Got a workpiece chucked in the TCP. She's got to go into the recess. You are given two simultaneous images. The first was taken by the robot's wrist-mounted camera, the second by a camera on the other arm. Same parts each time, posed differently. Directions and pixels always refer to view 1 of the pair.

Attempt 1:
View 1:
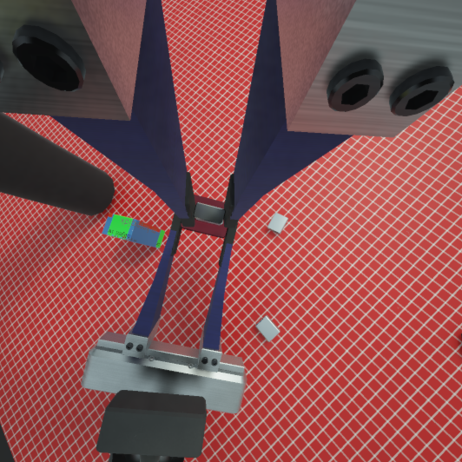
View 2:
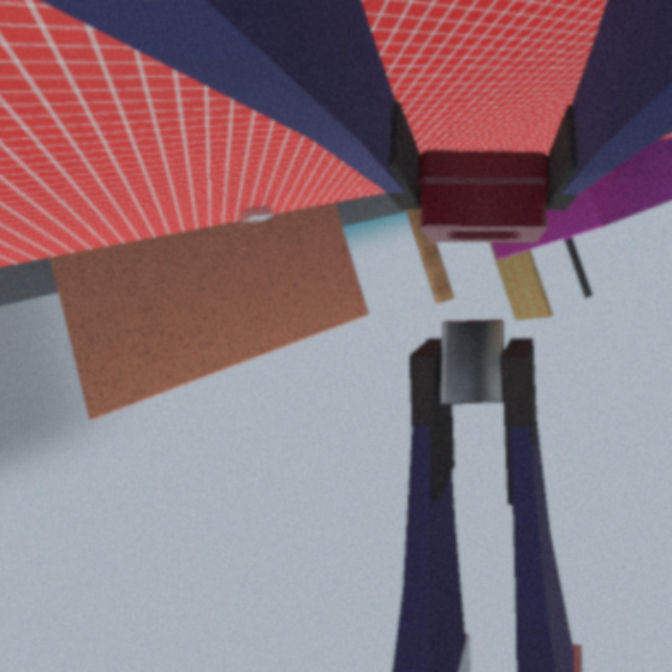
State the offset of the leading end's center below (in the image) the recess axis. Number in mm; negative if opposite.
2.5
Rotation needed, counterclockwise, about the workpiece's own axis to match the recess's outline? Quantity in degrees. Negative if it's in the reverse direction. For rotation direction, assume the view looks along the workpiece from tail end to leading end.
1

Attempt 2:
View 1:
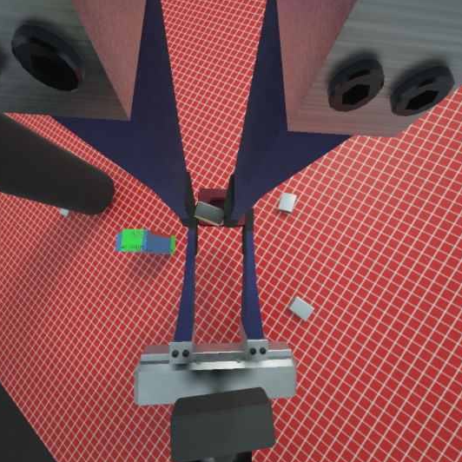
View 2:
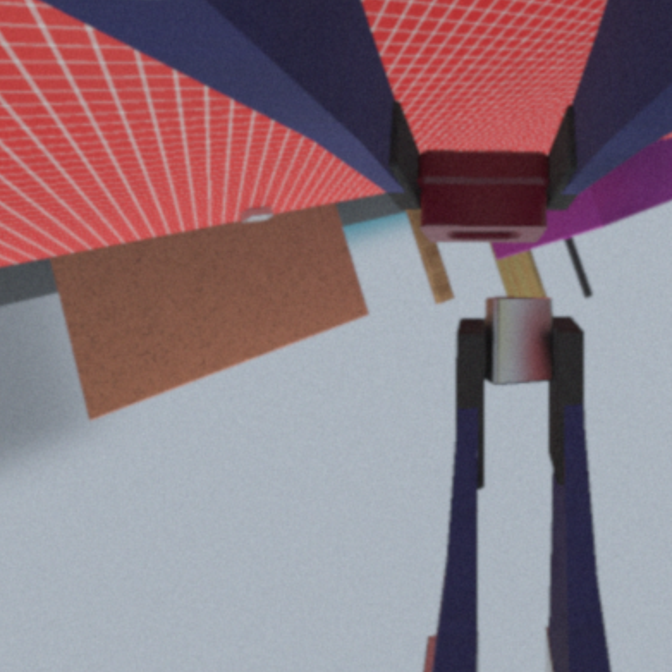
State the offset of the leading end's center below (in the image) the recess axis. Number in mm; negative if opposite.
9.3
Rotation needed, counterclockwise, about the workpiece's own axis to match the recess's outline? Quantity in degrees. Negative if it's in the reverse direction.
19

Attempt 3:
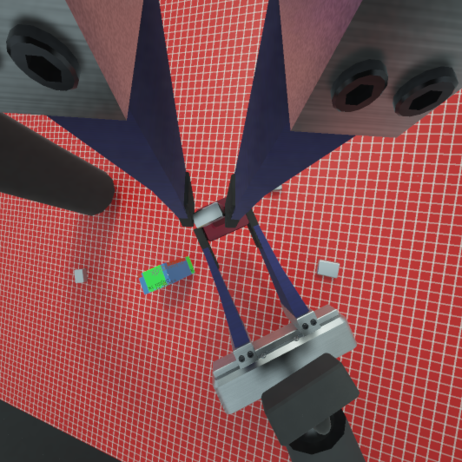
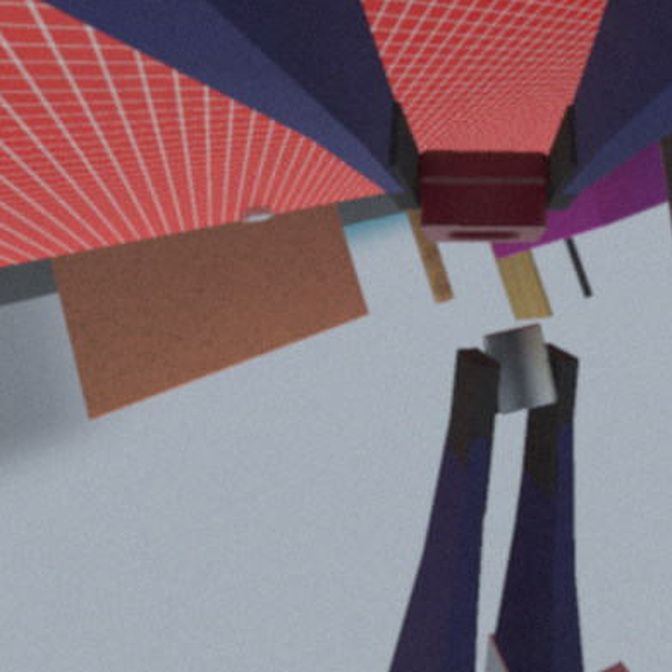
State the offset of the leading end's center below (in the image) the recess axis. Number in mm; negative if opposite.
1.2
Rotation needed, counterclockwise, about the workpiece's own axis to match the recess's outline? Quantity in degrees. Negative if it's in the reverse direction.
-1

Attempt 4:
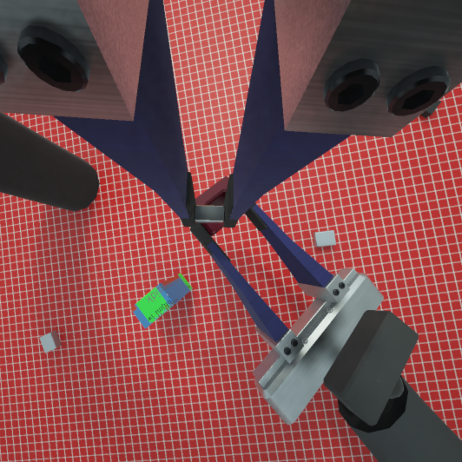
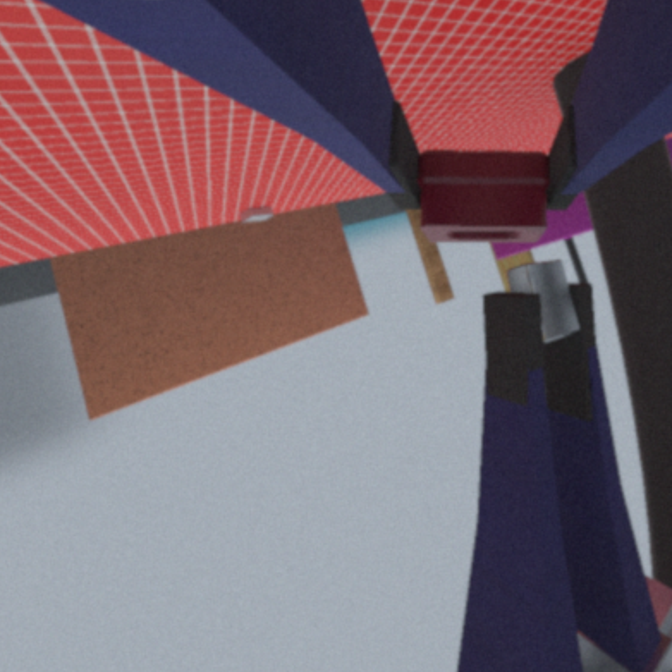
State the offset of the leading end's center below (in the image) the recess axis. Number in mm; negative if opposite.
13.1
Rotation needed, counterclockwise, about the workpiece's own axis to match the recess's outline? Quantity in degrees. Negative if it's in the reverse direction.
41
